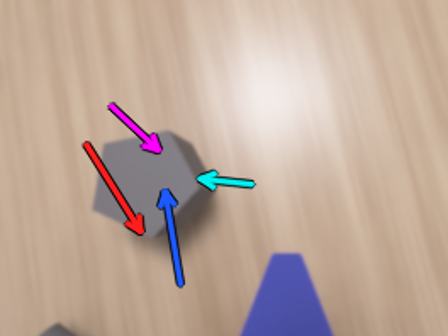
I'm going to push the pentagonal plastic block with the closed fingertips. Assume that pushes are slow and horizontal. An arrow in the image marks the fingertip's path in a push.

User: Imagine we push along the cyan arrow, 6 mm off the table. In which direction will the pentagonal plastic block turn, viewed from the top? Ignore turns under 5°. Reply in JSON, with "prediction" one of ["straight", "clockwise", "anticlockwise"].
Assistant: {"prediction": "straight"}
